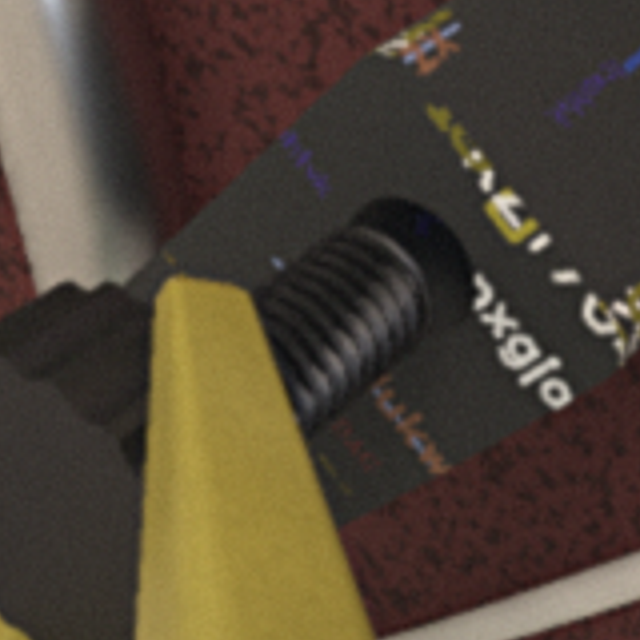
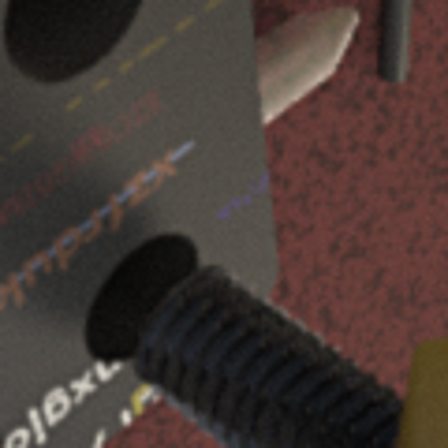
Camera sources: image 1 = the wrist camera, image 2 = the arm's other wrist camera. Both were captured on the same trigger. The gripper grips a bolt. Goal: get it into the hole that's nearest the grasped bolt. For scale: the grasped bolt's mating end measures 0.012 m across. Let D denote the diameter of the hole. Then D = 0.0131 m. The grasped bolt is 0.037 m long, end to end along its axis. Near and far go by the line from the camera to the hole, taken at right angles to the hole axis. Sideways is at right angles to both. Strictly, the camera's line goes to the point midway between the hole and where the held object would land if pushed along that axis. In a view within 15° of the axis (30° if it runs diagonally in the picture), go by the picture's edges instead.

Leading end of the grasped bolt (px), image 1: (377, 287)
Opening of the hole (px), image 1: (409, 267)
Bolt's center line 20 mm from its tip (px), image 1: (215, 413)
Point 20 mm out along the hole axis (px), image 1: (256, 389)
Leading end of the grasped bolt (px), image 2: (181, 323)
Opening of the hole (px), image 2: (142, 299)
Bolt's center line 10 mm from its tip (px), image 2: (269, 389)
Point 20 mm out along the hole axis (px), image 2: (319, 434)
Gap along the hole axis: 4 mm
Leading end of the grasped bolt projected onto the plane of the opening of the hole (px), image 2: (146, 296)
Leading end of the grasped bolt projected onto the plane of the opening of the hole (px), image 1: (406, 263)
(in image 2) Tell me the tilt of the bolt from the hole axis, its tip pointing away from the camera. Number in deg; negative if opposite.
0
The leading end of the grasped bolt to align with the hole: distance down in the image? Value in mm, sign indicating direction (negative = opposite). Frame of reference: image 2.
0
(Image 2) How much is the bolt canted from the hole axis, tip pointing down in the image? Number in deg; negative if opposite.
0
